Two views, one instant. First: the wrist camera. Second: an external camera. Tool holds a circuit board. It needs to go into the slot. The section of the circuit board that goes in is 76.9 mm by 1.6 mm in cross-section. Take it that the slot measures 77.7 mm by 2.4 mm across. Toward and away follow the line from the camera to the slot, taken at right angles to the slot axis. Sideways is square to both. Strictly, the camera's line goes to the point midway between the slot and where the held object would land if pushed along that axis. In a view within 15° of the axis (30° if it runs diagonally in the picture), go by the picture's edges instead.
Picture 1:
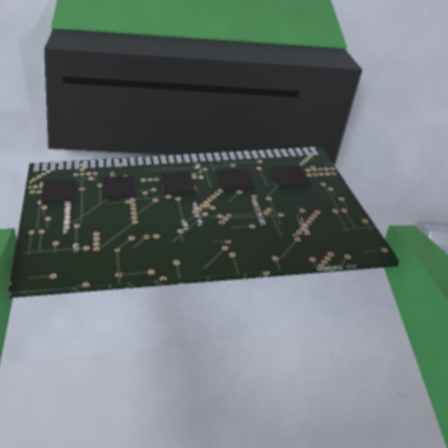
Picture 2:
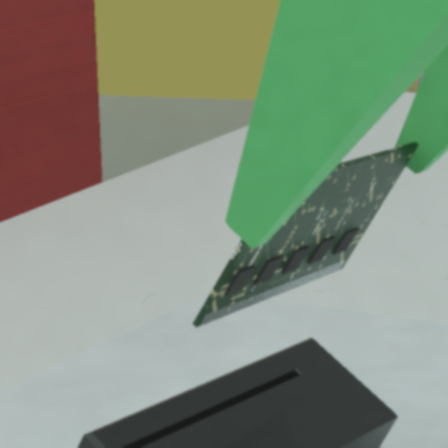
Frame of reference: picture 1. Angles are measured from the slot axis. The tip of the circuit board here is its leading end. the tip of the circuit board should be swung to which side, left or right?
right
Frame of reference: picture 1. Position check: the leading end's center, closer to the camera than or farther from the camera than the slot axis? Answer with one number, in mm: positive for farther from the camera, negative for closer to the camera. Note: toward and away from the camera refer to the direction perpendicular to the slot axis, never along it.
0
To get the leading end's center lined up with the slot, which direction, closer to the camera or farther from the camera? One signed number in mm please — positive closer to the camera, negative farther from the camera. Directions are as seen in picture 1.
0
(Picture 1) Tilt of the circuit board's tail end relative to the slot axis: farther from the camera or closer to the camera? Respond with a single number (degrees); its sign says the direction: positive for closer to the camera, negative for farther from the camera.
-1
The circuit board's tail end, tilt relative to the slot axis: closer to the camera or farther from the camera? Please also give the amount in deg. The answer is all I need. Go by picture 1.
farther, 1 degree
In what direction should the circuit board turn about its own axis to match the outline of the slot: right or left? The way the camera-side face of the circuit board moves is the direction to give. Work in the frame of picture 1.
right
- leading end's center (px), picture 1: [179, 156]
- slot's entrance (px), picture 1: [182, 87]
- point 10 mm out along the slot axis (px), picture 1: [184, 101]
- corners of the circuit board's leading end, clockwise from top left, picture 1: [36, 162], [315, 146], [314, 151], [36, 167]
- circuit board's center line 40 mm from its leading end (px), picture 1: [206, 262]
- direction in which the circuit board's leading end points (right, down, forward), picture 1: [-0.12, -0.54, 0.83]
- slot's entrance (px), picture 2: [217, 407]
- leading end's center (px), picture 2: [272, 294]
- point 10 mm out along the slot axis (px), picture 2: [231, 382]
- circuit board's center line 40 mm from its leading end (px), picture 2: [343, 176]
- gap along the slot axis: 43 mm
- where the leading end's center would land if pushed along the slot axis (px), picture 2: [210, 411]
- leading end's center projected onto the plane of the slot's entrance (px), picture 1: [173, 87]
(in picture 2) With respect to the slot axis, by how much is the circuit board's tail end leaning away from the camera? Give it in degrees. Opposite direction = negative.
5
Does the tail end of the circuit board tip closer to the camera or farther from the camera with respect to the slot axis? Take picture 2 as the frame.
farther
